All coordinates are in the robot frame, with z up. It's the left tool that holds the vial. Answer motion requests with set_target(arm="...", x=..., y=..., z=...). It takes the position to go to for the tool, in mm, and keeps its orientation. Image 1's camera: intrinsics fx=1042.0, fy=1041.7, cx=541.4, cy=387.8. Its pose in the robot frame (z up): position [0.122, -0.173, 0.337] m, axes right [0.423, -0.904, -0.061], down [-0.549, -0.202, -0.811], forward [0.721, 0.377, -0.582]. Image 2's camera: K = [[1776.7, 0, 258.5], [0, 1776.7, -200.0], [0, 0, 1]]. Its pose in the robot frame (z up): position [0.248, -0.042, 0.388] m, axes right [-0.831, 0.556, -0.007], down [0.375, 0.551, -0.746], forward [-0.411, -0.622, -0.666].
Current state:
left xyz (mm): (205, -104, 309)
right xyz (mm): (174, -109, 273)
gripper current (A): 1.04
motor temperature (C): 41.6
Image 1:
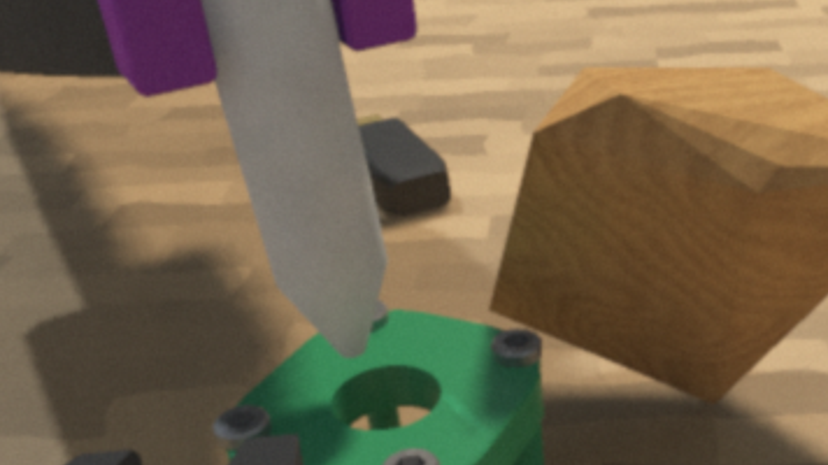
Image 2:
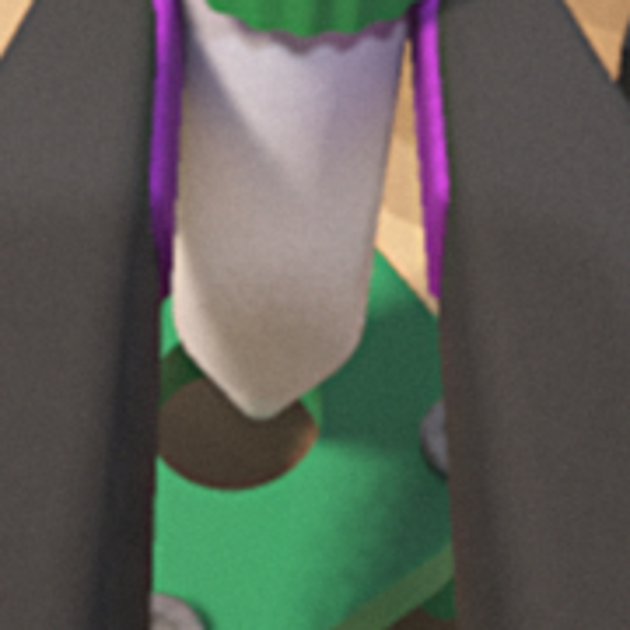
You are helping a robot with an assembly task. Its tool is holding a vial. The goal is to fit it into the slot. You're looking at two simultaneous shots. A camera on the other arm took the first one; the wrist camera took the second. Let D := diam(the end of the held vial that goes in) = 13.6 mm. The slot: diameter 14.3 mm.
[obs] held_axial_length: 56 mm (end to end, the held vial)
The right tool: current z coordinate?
273 mm
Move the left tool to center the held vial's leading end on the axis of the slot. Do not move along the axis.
set_target(arm="left", x=205, y=-108, z=309)
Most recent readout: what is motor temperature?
41.6 C
